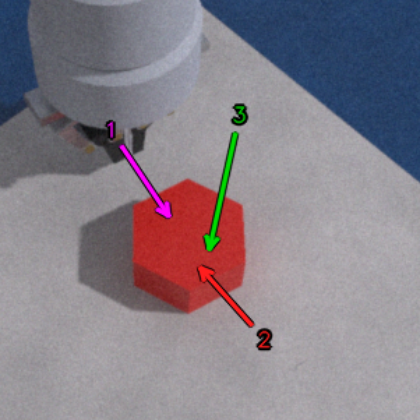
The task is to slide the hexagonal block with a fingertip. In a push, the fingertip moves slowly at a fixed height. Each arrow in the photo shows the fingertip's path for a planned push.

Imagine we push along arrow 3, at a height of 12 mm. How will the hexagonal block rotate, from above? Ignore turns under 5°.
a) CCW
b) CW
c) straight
b
